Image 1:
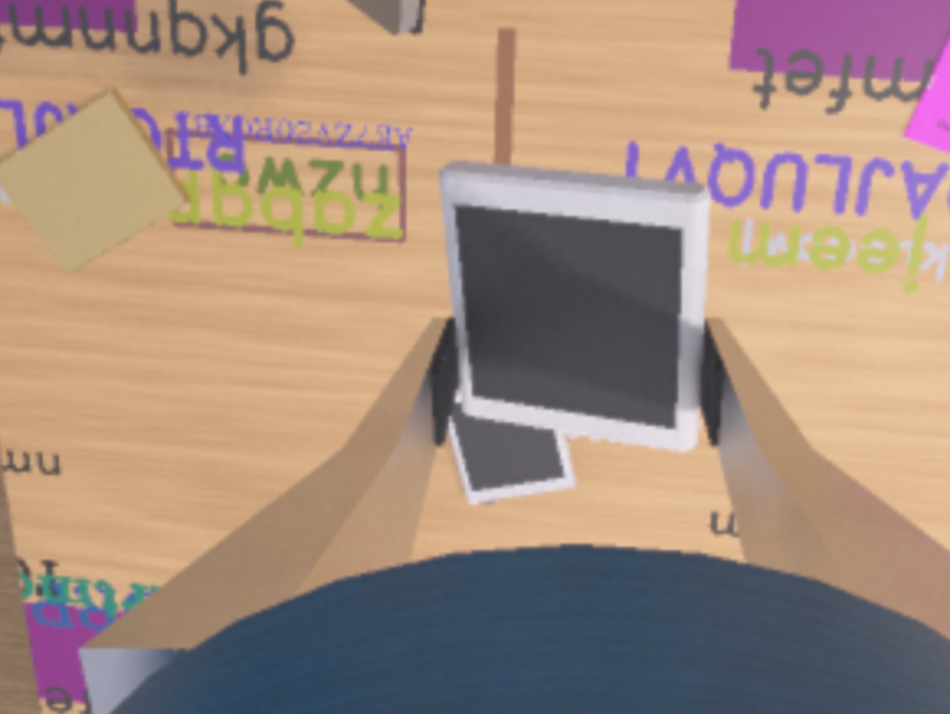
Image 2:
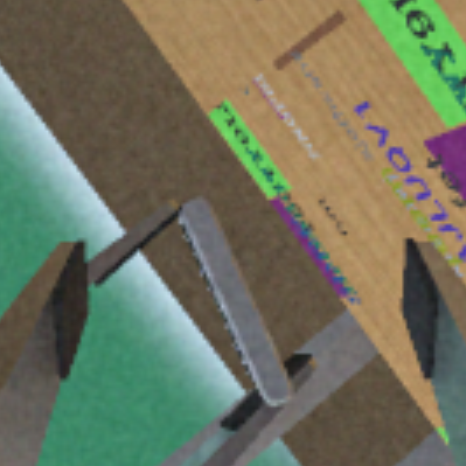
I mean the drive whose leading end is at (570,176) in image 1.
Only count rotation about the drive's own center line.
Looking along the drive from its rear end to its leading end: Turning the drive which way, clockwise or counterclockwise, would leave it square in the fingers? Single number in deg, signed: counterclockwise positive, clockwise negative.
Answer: -17
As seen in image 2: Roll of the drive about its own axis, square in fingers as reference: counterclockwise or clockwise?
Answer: clockwise
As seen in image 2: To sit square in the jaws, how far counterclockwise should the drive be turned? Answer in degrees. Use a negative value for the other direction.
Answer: 17
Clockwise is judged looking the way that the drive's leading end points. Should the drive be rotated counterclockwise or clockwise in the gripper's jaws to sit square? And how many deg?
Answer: 17° clockwise
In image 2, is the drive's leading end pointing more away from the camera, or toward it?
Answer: toward
